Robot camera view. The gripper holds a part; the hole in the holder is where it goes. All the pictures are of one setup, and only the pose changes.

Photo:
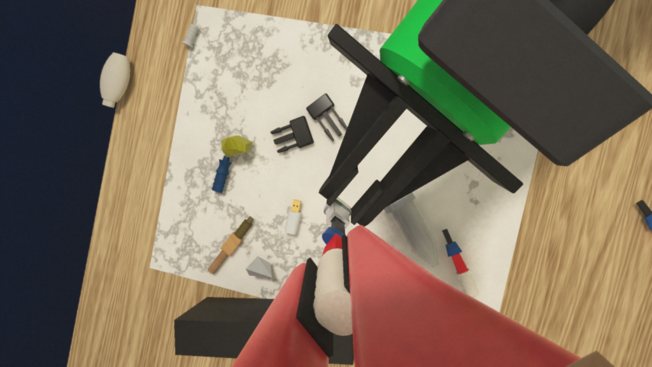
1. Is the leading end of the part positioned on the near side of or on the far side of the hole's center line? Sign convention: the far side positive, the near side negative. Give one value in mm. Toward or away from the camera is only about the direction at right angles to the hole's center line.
0.0
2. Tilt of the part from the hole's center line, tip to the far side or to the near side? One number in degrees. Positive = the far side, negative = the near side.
0
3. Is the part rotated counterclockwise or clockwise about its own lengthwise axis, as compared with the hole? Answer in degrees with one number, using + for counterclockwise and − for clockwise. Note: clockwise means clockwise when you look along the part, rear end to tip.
0
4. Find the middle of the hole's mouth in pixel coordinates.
(337, 222)

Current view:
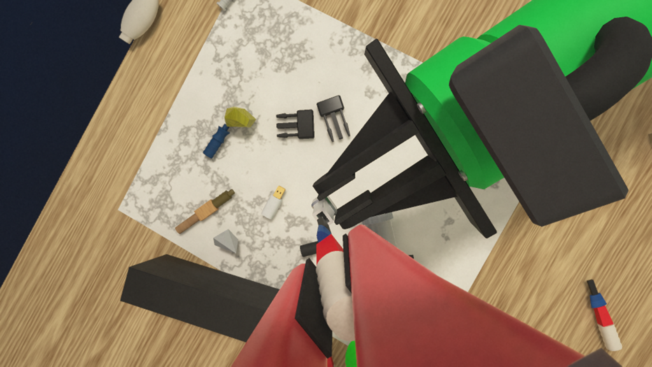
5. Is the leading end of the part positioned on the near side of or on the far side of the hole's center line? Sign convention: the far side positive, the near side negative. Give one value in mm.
-1.3
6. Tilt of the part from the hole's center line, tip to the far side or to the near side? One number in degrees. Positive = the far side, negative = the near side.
-1
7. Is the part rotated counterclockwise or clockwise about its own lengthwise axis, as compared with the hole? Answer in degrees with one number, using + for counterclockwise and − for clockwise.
0
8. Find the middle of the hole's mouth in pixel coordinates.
(322, 218)

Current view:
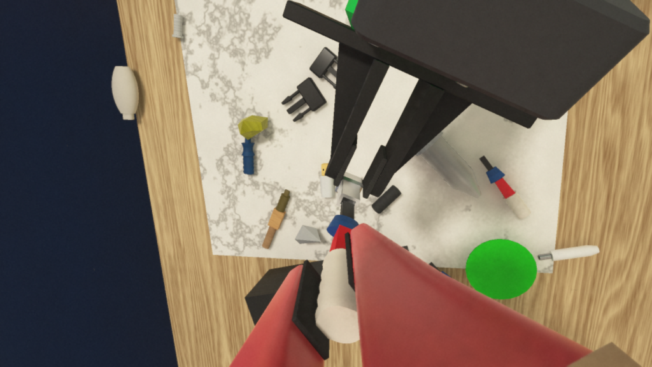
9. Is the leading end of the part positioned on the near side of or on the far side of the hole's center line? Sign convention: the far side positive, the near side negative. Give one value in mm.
-0.1
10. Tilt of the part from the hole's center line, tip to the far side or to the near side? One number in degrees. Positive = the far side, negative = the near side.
0
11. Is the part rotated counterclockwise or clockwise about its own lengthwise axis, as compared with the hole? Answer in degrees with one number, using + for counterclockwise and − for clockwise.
0
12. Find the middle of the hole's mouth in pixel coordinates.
(348, 202)

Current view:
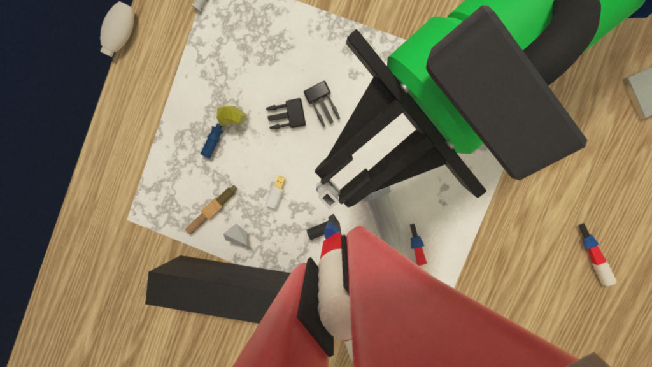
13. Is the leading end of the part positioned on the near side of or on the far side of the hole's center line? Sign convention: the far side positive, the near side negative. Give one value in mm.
1.0
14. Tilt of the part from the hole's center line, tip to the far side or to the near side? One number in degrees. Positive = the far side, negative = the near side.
0
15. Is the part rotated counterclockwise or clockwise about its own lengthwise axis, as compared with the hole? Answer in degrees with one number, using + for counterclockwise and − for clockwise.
-10
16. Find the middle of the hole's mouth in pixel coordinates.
(328, 199)

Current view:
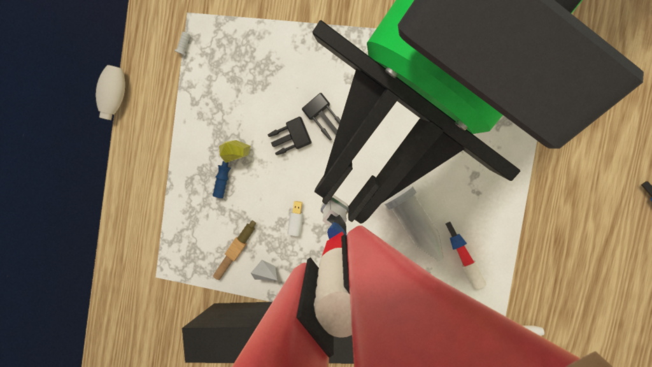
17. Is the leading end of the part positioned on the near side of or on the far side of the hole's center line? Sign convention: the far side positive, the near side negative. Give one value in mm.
0.0
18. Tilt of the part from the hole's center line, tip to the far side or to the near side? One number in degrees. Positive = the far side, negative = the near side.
-1
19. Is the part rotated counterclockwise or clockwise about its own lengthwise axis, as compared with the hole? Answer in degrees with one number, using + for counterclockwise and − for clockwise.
-22
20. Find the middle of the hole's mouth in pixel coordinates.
(334, 220)

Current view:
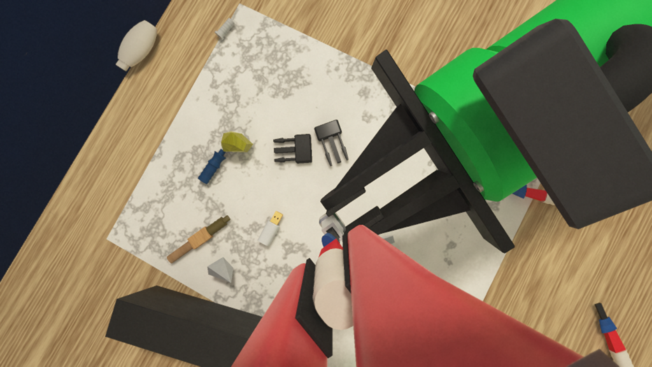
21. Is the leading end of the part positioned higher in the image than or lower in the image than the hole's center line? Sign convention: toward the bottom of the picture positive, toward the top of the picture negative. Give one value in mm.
0.0
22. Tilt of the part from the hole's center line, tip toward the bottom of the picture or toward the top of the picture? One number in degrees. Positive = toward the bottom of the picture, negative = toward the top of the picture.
0
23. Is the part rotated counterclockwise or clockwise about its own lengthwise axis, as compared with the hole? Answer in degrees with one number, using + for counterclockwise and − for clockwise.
0
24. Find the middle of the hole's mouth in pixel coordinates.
(333, 234)

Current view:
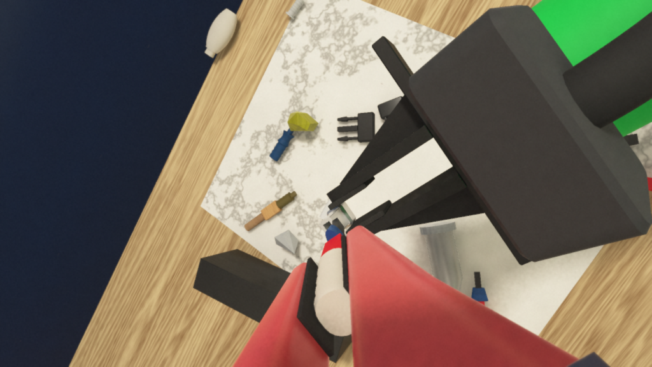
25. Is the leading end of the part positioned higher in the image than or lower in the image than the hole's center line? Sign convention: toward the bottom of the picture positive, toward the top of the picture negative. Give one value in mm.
-2.9
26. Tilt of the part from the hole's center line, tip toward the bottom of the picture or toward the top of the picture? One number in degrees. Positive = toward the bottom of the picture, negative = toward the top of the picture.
0
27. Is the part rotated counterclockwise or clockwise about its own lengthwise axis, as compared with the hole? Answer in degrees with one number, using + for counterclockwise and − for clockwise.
-1
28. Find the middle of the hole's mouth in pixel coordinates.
(329, 228)

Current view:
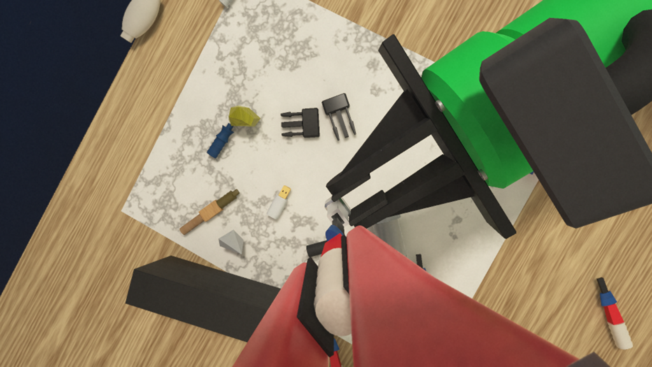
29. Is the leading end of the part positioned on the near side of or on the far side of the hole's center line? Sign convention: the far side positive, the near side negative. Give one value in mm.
0.0
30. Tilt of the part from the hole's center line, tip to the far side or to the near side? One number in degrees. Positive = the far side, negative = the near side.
0
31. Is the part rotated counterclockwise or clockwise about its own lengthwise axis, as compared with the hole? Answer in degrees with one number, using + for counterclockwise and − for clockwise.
0
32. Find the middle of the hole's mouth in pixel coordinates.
(338, 219)
